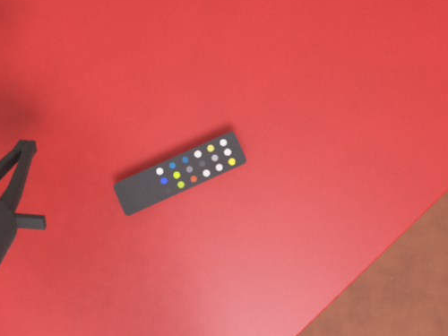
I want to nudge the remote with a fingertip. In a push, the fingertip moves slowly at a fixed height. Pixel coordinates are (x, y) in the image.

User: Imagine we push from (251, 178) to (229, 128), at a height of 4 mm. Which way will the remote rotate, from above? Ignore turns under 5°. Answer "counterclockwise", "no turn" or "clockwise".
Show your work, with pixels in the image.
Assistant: In the image, it goes mostly up.
The center of mass is at (180, 173).
The push's line passes right of the center of mass.
Pushing up, right of the center of mass, turns it counterclockwise.
Answer: counterclockwise
